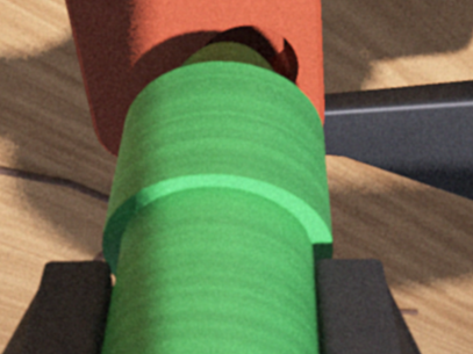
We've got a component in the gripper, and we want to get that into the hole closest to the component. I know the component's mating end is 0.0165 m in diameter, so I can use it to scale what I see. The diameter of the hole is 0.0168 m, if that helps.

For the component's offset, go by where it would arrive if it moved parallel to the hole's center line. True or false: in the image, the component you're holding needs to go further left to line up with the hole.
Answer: False
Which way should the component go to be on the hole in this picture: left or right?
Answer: right
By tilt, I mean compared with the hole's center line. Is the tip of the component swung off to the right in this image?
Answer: Yes.
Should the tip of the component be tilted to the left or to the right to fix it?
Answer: The tip should be tilted to the left.
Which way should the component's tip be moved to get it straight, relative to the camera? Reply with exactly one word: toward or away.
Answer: away
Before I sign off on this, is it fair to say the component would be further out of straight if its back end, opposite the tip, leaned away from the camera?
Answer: Yes
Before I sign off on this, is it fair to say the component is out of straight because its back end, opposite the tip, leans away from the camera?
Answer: Yes
